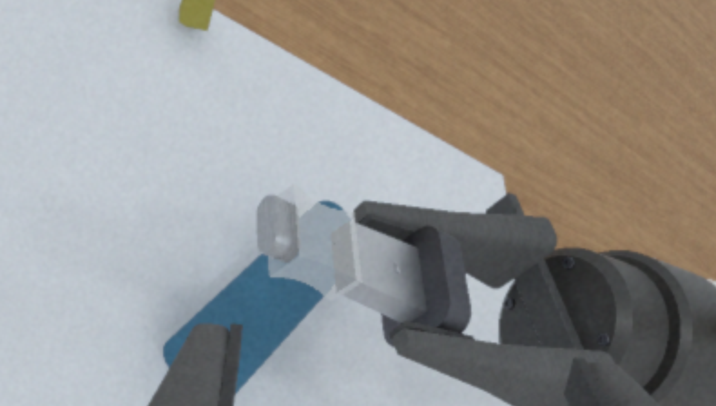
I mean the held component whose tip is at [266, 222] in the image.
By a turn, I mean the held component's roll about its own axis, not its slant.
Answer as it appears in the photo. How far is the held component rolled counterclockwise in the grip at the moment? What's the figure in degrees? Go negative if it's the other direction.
-6
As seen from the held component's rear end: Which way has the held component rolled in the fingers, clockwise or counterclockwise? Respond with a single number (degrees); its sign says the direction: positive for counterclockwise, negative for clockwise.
6
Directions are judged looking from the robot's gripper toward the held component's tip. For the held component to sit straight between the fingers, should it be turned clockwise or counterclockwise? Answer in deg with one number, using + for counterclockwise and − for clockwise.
-6
